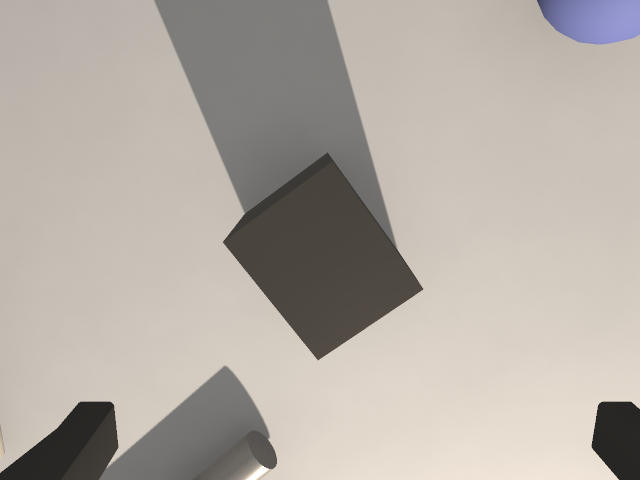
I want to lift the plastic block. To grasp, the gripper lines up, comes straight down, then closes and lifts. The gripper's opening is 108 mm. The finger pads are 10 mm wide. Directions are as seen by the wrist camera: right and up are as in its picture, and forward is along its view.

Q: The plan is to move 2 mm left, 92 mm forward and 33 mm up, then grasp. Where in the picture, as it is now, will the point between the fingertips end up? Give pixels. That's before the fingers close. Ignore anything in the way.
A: (334, 261)

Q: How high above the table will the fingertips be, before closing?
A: 54 mm

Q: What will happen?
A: It's held firmly, and lifts cleanly.

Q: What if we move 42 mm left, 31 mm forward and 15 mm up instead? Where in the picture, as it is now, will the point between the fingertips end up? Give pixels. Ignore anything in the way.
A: (203, 332)

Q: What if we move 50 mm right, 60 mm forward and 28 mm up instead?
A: (486, 280)

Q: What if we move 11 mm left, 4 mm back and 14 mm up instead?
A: (306, 368)

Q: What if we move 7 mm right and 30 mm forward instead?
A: (373, 384)

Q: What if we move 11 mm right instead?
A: (404, 425)
